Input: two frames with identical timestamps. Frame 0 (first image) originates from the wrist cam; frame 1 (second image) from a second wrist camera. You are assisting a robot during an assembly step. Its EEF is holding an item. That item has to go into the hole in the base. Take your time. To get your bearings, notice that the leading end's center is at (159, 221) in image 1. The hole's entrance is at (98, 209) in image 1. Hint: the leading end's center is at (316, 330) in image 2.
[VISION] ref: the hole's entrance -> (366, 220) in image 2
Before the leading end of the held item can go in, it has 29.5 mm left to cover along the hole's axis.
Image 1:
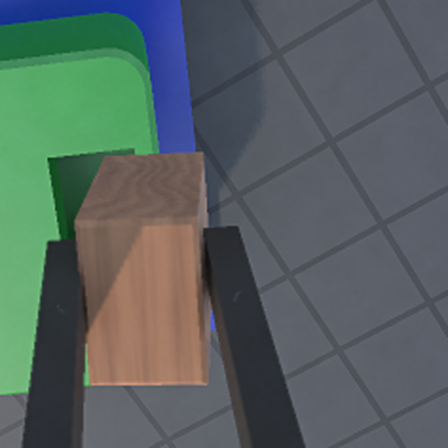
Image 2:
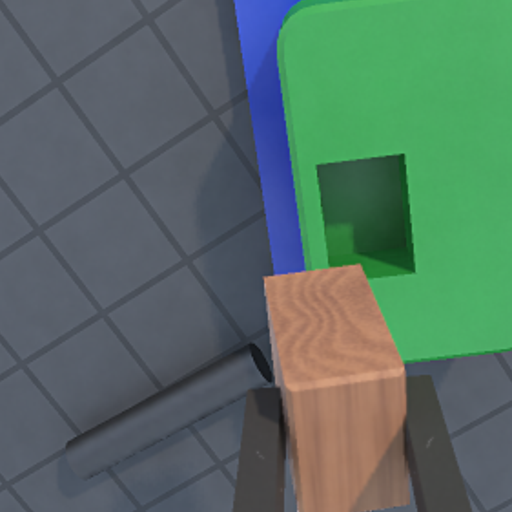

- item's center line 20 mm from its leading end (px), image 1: (150, 264)
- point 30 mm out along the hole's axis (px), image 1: (97, 281)
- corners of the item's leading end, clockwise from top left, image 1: (110, 159), (199, 155), (207, 282), (120, 284)
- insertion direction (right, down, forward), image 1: [0.01, -0.31, 0.95]
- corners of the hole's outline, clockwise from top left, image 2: (315, 164), (404, 153), (415, 273), (330, 283)
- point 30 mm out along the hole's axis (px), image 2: (378, 269)
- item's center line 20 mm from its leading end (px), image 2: (334, 392)
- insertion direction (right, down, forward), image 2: [0.01, -0.31, 0.95]
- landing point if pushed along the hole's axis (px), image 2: (314, 273)
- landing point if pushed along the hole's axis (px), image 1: (151, 157)
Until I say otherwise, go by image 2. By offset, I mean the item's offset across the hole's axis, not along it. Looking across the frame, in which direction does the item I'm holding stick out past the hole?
To the left.
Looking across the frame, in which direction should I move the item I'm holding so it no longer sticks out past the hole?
To the right.
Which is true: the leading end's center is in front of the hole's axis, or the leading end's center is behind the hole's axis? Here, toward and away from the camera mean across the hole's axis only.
behind
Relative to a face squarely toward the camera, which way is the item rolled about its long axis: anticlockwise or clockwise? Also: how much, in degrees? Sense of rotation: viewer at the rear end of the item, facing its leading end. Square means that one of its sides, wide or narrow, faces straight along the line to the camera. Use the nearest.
9° clockwise
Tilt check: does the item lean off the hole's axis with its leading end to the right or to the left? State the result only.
left
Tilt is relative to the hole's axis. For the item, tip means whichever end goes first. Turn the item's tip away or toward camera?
away
